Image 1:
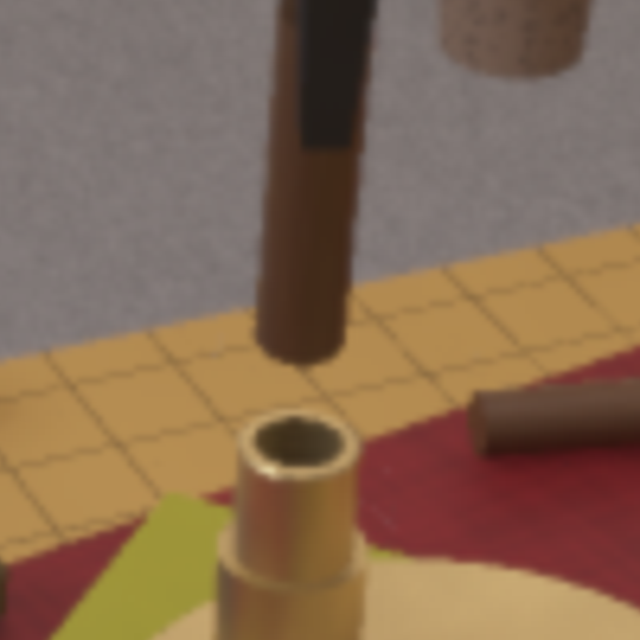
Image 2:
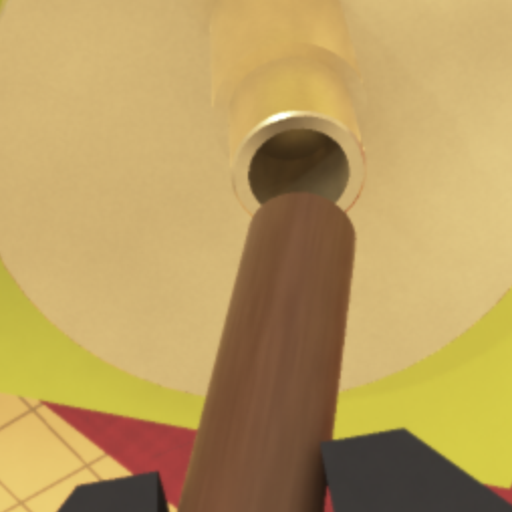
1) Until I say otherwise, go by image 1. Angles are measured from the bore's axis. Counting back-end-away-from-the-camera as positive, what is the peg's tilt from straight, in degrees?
-9.7 degrees
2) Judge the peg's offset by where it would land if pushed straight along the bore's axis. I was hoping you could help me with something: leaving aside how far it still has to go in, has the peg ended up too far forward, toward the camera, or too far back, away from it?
forward
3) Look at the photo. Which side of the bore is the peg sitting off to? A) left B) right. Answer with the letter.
A
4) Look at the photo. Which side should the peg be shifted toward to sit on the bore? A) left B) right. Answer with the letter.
B
